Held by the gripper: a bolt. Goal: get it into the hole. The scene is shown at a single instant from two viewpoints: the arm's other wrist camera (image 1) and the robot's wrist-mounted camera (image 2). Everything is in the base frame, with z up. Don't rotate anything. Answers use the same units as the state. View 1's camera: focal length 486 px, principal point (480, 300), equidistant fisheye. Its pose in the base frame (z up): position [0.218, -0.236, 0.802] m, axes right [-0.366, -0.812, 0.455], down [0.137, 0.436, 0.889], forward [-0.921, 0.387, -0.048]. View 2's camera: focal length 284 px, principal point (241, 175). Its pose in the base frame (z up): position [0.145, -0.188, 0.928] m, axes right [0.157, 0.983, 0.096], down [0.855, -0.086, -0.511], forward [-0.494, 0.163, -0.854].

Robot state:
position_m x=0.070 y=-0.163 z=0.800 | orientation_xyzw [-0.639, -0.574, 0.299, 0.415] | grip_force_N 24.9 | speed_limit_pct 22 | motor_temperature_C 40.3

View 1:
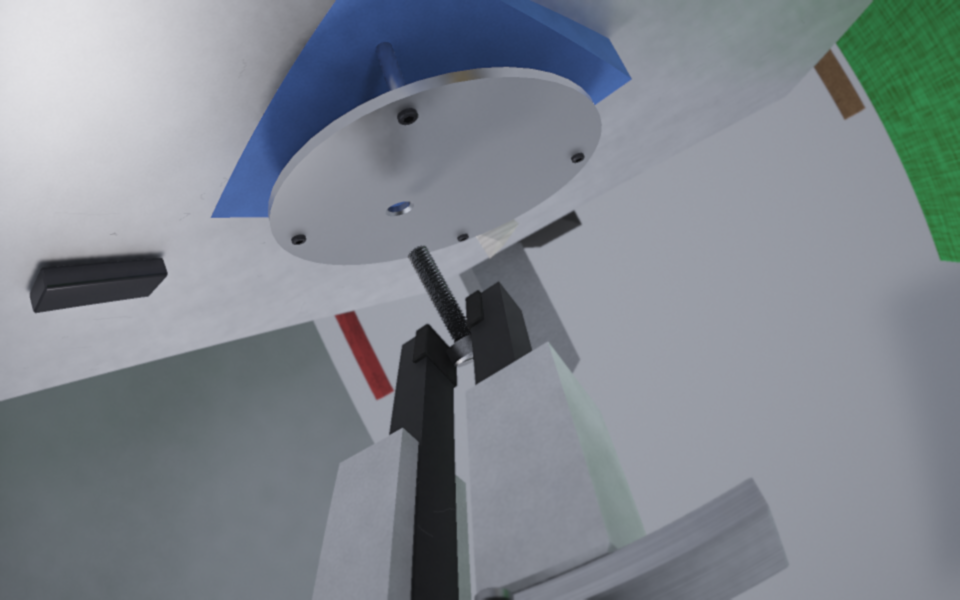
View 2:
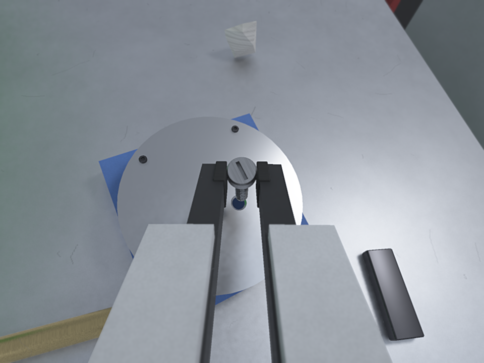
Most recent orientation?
[-0.639, -0.574, 0.299, 0.415]
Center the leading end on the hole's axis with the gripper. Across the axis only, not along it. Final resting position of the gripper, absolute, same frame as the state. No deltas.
x=0.070 y=-0.162 z=0.800
